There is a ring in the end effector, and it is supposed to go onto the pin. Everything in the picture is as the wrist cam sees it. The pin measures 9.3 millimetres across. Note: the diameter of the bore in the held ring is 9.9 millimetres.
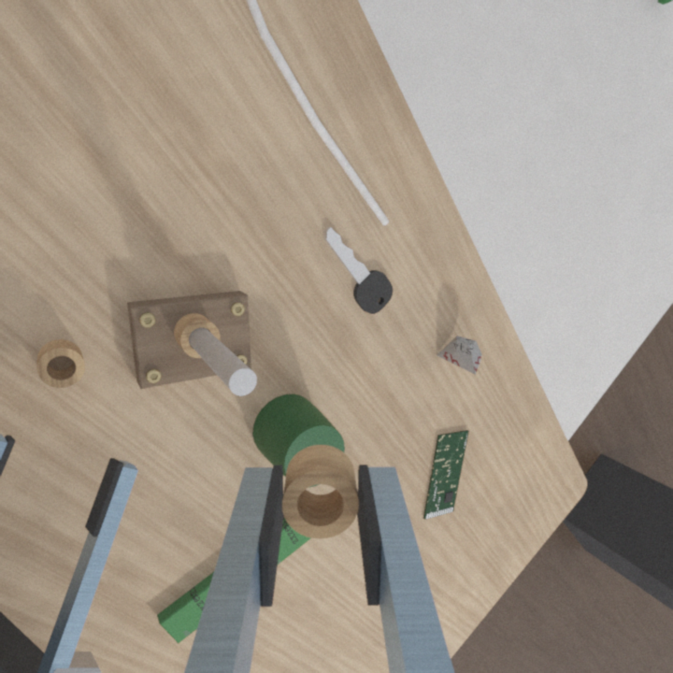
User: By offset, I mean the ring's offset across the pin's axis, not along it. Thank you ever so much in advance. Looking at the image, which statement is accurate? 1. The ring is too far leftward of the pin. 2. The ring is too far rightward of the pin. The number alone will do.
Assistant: 1
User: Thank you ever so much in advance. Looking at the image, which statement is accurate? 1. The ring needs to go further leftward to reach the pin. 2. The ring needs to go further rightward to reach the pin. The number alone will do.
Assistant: 2
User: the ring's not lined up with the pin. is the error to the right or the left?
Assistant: to the left
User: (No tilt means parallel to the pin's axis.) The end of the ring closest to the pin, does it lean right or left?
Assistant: It leans right.
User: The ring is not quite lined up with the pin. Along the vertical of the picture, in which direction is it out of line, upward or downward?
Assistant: Downward
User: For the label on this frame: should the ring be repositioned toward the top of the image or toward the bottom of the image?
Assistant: Top
